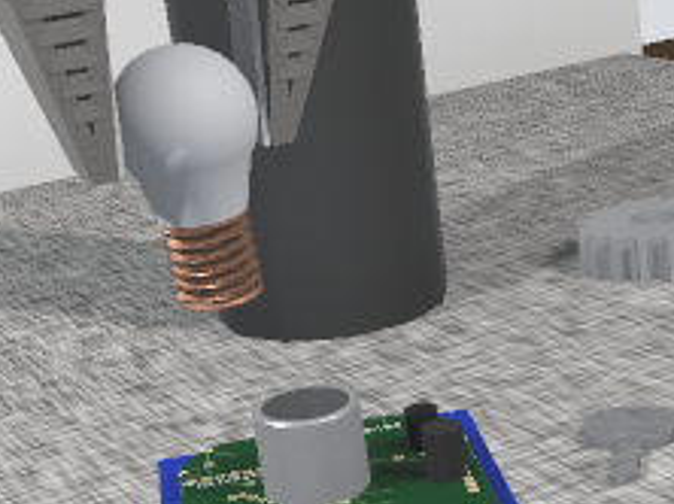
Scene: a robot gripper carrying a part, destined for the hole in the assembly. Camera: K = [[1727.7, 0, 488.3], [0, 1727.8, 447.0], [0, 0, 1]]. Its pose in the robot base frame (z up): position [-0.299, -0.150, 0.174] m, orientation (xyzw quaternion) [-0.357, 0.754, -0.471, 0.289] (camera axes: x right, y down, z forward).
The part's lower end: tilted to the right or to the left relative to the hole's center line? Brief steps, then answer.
Lower end at x=221, y=296
30 mm back along its center line: x=181, y=111
If it were straight, that would be at x=189, y=108
The difference has a component of 9.0 px to the left
At about 6.69 px/mm, that's 9.0 / 6.69 = 1.3 mm
Its top leans asin(1.3 / 30) = 2° that way, so its lower end points to the right
So: right
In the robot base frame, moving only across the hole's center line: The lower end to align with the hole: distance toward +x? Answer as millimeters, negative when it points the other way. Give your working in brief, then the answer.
Move to the right ≈ 10.6 mm, along [-0.43, -0.90, 0.00]
Move further from the camera ≈ 4.6 mm, along [0.90, -0.43, 0.00]
x: 10.6 × -0.43 + 4.6 × 0.9 = -0.4 mm
So: -0.4
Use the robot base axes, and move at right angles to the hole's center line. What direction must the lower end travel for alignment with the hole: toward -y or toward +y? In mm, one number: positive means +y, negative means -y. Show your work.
Move to the right ≈ 10.6 mm, along [-0.43, -0.90, 0.00]
Move further from the camera ≈ 4.6 mm, along [0.90, -0.43, 0.00]
y: 10.6 × -0.9 + 4.6 × -0.43 = -11.5 mm
So: -11.5
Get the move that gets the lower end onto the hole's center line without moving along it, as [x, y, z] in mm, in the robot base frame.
[-0.5, -11.6, 0.0]
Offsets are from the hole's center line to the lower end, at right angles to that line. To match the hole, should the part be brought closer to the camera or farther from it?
Farther
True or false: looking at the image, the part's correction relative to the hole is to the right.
True
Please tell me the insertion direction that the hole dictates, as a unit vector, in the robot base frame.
[0.00, 0.00, -1.00]
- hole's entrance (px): x=305, y=403
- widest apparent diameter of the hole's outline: 89 px
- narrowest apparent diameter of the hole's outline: 31 px
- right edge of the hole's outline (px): x=349, y=396
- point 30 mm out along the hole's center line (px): x=279, y=229
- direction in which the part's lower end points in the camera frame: [0.13, 0.89, 0.44]
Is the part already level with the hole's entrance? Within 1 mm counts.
no
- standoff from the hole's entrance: 21.8 mm
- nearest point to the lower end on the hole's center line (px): x=286, y=278
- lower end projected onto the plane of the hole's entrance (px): x=242, y=423
